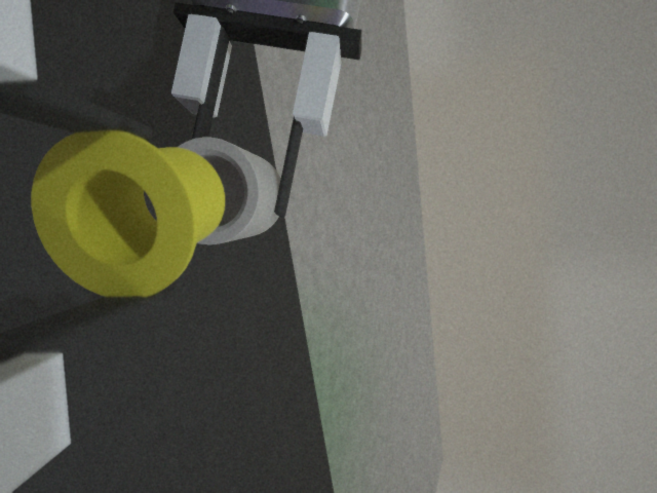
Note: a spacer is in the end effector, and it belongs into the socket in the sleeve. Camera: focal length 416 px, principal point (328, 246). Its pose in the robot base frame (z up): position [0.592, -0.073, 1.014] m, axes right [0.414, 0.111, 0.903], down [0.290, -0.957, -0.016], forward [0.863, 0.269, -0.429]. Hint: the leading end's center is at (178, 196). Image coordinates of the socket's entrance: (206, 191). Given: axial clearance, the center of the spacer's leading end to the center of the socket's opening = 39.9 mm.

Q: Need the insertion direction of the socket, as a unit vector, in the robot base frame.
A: [0.87, 0.36, -0.34]
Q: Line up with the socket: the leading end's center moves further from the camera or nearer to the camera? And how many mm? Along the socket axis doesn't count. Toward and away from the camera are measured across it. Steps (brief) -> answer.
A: Leading end at (178, 196), socket at (206, 191)
Gap along the axis ≈ 39.9 mm
Pushed straight in, it lands at (224, 199)
Its miss has a component of 17.9 px nearer to the camera
Scale that way ≈ 2.45 px/mm
Offset = 17.9 / 2.45 = 7.3 mm
Final answer: Further, 7.3 mm
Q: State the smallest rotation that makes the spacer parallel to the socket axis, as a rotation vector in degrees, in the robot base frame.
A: [-4, 1, -10]
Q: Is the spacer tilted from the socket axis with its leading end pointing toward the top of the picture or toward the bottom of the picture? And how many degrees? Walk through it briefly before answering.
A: Leading end at (178, 196)
30 mm back along its center line: (117, 216)
If it were straight, that would be at (119, 192)
The difference has a component of 24.3 px toward the bottom of the picture
At about 4.34 px/mm, that's 24.3 / 4.34 = 5.6 mm
Its back end leans asin(5.6 / 30) = 11° that way, so its leading end points toward the top of the picture
Final answer: Up, 11 degrees
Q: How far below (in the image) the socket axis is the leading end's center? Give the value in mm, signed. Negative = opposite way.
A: 2.6
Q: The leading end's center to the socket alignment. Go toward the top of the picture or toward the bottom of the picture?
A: Up
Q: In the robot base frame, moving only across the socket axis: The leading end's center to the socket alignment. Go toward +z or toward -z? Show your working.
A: Move toward the bottom of the picture ≈ -2.6 mm, along [0.34, -0.93, -0.14]
Move further from the camera ≈ 7.3 mm, along [-0.36, 0.01, -0.93]
z: -2.6 × -0.14 + 7.3 × -0.93 = -6.4 mm
Final answer: -z
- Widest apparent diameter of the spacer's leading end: 100 px
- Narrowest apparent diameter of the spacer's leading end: 87 px
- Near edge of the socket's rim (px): (242, 194)
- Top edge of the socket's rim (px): (209, 154)
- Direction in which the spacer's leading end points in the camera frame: [0.13, -0.27, 0.95]
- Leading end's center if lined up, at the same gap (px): (155, 185)
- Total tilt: 11 degrees
